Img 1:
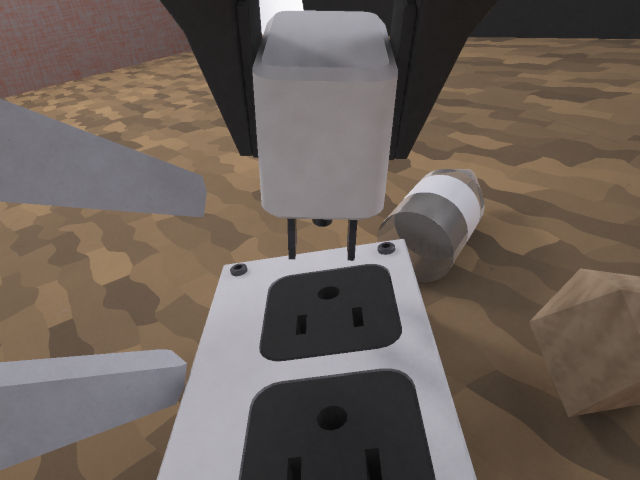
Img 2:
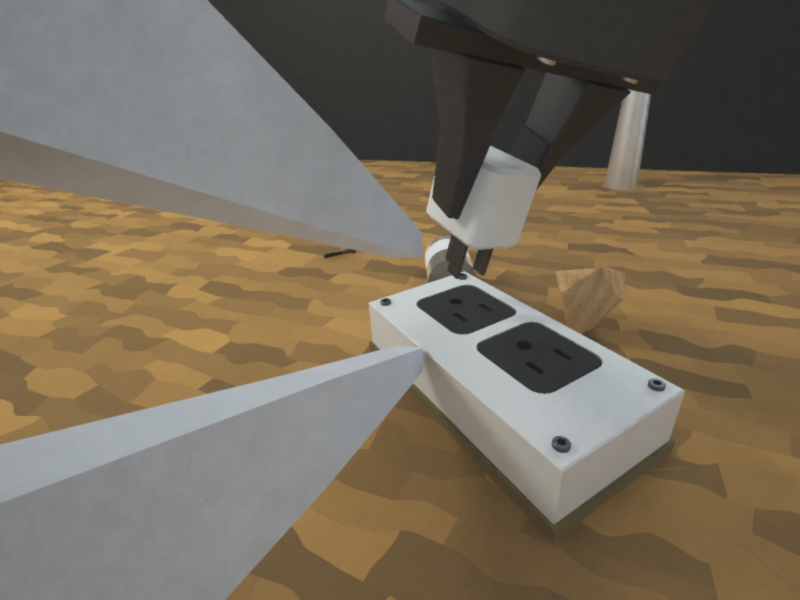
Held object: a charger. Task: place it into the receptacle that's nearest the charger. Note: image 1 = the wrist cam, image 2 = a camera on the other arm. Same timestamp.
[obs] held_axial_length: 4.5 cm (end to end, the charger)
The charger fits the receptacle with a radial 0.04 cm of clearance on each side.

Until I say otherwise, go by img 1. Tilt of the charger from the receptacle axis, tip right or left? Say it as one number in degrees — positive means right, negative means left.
-9

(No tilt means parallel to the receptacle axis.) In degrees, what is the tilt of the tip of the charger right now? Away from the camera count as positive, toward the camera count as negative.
+11°

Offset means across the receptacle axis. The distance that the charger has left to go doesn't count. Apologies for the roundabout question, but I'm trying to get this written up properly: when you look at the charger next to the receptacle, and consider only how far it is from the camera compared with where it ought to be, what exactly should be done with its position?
Move it closer to the camera

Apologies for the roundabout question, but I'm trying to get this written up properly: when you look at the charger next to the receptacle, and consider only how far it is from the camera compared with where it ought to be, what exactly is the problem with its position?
It's too far from the camera
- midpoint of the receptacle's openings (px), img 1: [329, 307]
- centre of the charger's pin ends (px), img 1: [321, 237]
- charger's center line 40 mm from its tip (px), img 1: [325, 62]
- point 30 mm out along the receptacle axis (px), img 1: [306, 189]
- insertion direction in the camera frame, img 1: [0.17, 0.87, 0.47]
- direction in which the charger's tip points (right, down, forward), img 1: [-0.01, 0.78, 0.62]
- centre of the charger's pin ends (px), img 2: [458, 267]
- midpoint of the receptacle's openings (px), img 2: [464, 307]
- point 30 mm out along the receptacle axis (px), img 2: [465, 237]
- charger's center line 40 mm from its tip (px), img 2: [486, 168]
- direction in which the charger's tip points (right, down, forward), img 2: [-0.19, 0.84, 0.52]
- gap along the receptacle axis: 15.4 mm
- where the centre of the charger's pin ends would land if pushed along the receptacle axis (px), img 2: [458, 301]
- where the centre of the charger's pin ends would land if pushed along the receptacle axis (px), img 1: [332, 292]

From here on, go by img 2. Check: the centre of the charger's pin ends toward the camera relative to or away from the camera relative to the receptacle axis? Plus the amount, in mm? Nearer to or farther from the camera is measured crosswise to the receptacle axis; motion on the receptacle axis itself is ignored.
away, 5.0 mm

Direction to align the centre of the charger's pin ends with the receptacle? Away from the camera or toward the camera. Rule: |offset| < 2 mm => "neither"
toward

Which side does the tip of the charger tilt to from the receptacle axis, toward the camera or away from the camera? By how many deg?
away, 2°

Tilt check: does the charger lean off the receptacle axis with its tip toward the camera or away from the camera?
away

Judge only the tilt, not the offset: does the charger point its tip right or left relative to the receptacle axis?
left
